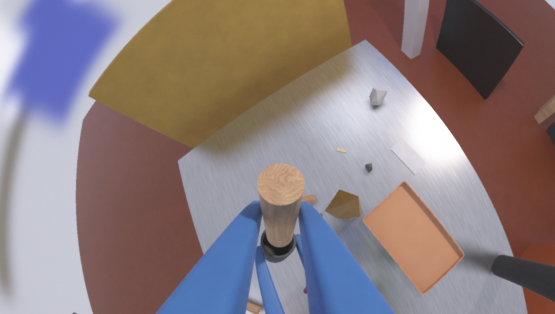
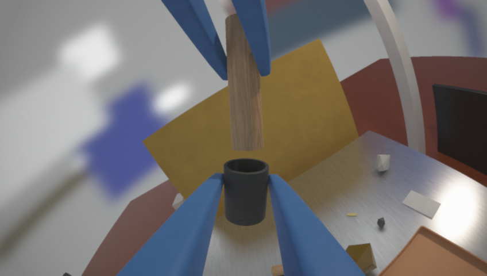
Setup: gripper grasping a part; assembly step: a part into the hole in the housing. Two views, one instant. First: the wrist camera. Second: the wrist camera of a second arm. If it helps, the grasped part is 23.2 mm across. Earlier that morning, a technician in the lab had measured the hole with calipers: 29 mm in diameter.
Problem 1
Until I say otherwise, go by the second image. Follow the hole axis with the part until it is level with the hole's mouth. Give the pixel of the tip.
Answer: [247, 163]
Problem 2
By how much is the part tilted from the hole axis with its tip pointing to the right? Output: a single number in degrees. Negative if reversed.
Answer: 4.5
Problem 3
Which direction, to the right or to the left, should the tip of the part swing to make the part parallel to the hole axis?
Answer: Left
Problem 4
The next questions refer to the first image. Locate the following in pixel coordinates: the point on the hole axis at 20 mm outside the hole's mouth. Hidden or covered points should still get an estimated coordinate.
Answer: [280, 236]
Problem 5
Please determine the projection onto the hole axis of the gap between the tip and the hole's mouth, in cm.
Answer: 1.28 cm
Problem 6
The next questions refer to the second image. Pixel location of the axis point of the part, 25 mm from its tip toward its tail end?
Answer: [245, 113]
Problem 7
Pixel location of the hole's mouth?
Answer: [246, 165]
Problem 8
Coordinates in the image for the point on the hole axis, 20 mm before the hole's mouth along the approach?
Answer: [246, 138]
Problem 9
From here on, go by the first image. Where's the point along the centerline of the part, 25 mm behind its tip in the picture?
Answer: [279, 226]
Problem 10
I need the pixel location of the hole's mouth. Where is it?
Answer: [278, 240]
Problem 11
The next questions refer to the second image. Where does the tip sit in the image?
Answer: [247, 147]
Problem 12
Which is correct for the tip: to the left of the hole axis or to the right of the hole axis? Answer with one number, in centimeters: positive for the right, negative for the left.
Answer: 0.07
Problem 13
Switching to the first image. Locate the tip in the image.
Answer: [279, 234]
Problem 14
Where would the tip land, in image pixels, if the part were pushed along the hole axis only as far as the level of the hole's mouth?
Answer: [278, 237]
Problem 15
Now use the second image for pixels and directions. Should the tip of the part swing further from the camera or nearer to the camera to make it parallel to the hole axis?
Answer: Further
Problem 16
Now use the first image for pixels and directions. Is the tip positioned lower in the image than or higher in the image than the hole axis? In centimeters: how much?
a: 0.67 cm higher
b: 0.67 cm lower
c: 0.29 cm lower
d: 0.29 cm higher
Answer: d
